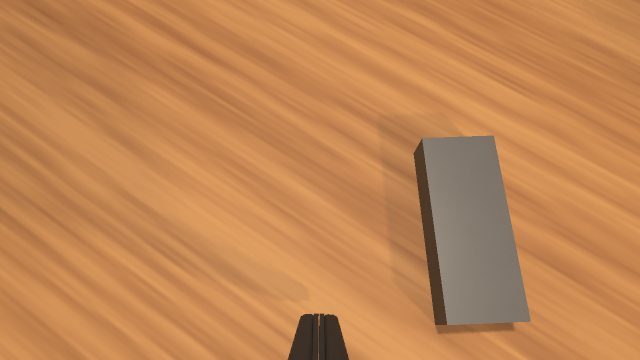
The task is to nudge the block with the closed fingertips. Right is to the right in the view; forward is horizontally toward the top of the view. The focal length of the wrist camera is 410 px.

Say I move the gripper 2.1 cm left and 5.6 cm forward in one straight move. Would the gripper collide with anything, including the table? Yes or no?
No

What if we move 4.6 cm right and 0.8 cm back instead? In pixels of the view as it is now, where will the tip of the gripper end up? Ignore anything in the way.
(463, 345)
